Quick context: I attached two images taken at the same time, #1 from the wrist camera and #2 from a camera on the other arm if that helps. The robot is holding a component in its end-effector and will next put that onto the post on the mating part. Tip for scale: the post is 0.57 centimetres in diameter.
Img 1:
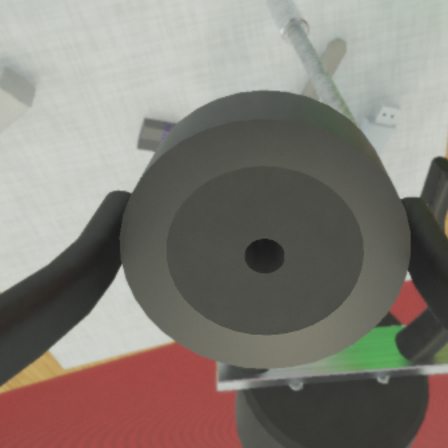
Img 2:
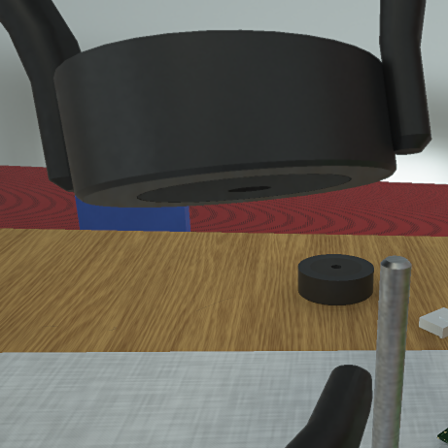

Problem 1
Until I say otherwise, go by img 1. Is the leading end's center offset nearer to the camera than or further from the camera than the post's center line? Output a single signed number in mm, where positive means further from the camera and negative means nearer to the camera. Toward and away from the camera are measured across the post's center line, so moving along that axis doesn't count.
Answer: -9.2
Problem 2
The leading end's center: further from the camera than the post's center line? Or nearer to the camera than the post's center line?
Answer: nearer
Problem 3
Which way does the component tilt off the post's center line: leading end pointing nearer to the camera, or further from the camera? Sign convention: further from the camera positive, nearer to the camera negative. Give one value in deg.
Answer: +21
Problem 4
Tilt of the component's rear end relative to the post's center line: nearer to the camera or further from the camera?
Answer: nearer
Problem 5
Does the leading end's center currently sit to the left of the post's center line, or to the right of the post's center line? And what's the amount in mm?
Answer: left, 24.4 mm
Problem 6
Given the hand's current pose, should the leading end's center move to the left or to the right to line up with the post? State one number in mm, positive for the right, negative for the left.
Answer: +24.4
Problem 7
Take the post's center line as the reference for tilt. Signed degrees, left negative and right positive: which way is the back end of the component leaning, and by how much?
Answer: -5°
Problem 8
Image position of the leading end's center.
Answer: [265, 206]
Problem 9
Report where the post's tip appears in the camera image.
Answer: [364, 159]
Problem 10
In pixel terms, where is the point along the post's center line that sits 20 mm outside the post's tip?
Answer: [398, 222]
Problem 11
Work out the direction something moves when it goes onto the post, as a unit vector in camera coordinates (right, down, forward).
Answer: [-0.19, -0.60, 0.78]
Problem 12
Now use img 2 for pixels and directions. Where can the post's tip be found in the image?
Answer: [396, 259]
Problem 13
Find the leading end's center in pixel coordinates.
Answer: [249, 189]
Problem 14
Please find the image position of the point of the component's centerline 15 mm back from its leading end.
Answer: [236, 101]
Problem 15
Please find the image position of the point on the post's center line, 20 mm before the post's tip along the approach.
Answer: [402, 150]
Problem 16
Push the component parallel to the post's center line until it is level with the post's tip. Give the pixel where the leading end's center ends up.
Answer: [252, 247]
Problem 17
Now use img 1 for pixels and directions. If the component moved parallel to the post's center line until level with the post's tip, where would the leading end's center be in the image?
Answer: [256, 172]
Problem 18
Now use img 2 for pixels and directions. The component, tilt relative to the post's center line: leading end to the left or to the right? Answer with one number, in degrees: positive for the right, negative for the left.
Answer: +9
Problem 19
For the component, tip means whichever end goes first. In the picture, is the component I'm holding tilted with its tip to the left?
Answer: No
